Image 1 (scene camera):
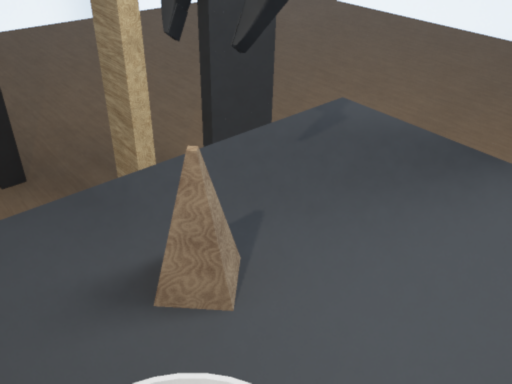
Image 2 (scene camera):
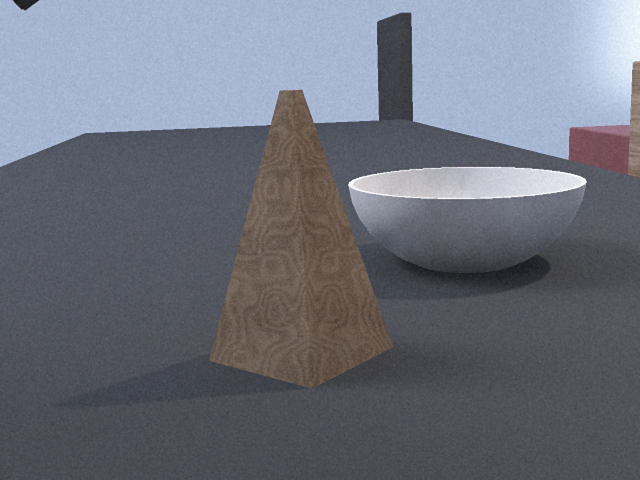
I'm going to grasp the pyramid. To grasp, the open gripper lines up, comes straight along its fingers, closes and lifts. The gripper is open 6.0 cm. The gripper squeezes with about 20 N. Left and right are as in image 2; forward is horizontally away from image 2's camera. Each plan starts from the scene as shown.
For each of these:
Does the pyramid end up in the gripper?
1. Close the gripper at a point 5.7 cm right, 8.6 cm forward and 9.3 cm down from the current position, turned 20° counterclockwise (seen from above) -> Yes
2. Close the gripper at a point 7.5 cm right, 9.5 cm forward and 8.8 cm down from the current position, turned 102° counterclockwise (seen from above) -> Yes
